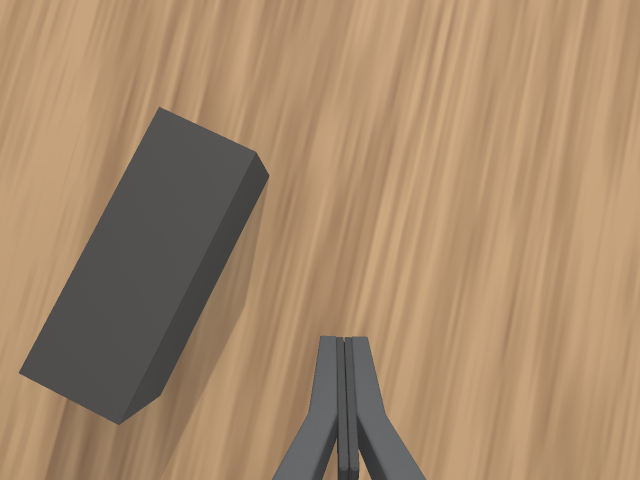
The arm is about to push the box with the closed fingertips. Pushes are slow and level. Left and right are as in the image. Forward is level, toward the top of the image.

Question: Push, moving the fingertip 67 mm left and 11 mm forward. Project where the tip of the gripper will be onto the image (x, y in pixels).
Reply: [96, 306]

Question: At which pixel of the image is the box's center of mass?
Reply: [159, 262]

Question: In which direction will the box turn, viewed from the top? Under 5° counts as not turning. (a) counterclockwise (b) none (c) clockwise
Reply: c

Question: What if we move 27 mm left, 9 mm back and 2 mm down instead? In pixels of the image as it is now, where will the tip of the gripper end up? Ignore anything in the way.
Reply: [241, 381]

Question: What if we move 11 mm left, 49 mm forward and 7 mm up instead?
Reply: [301, 161]

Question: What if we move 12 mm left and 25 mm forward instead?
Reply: [299, 254]

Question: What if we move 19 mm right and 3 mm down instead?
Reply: [412, 347]

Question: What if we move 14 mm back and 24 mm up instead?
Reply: [348, 439]
